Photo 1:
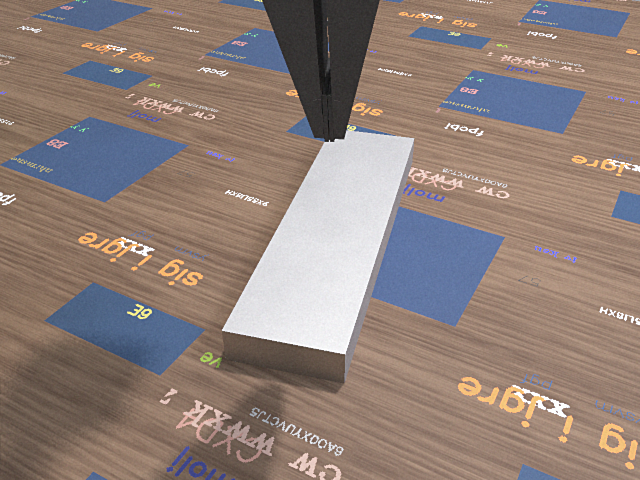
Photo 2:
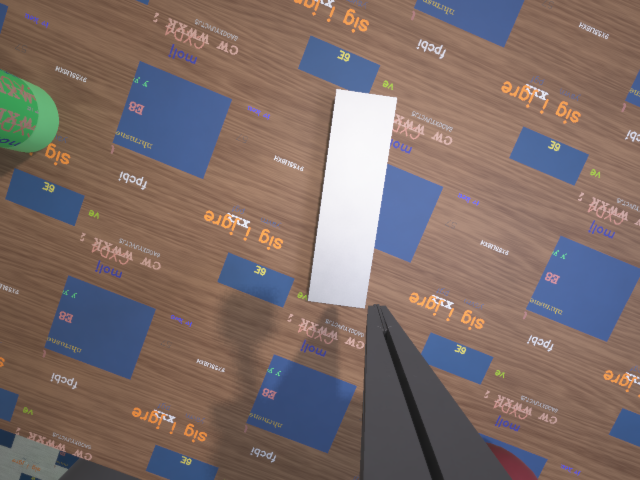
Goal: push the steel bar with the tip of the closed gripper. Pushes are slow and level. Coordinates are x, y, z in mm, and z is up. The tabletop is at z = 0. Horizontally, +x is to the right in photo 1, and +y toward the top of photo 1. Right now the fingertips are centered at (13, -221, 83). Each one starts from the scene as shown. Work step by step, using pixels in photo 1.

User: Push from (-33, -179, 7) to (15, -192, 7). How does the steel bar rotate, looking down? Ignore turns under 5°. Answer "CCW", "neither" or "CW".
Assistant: Center of mass: (336, 229)
Path: (213, 250) to (336, 271)
Looking along the push, its line passes 26 mm right of the center of mass.
Pushing on the right turns it counterclockwise.
Answer: CCW

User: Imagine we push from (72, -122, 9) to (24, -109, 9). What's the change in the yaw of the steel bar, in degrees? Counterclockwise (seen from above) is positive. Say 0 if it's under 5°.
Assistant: Center of mass: (336, 229)
Path: (456, 169) to (350, 156)
Looking along the push, its line passes 57 mm right of the center of mass.
Pushing on the right turns it counterclockwise.
Answer: 19
